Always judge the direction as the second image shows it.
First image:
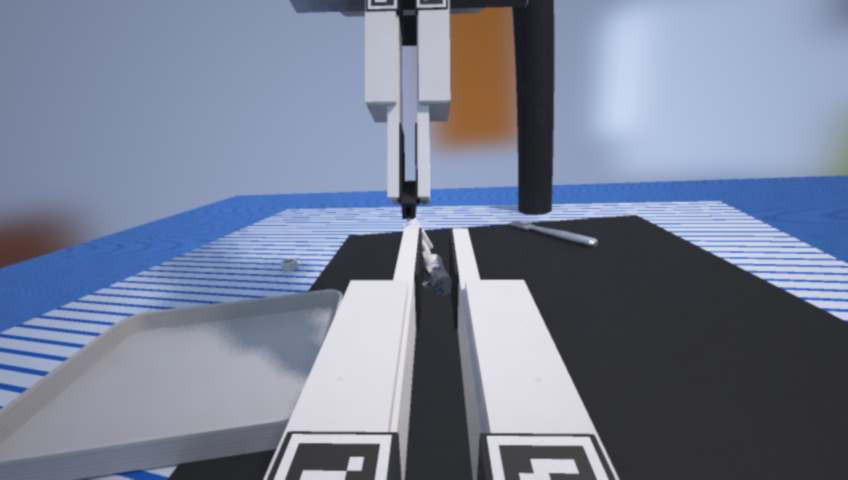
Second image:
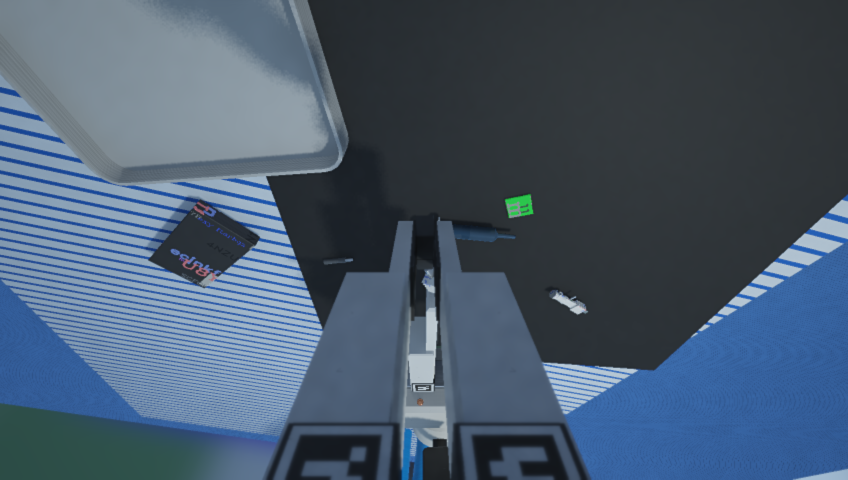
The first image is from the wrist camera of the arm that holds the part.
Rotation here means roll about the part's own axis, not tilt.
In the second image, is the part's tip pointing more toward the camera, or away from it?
toward
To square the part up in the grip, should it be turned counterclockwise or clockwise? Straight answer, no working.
counterclockwise
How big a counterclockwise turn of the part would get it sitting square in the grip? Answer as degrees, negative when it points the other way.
25
